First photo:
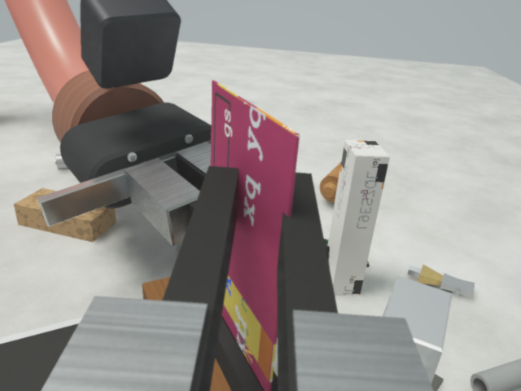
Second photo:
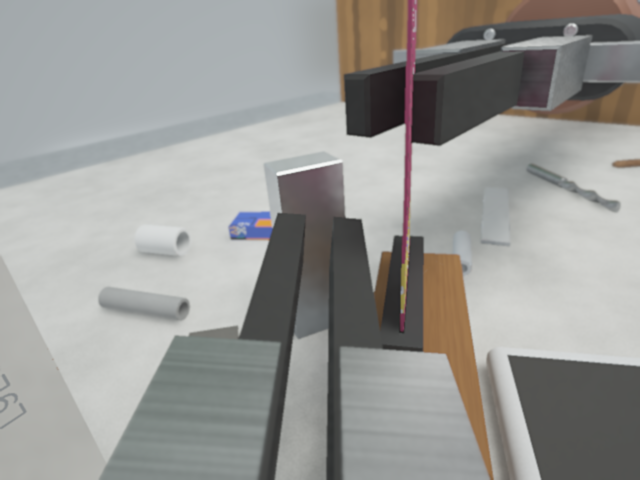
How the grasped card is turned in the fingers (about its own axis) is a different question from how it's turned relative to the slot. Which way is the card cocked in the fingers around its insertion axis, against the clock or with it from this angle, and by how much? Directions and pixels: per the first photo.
Against the clock, 28°
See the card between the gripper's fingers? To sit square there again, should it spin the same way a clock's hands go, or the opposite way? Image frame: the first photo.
It should spin the same way as a clock's hands, by 28°.
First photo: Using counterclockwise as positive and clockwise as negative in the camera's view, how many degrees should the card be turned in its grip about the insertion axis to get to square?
-28°
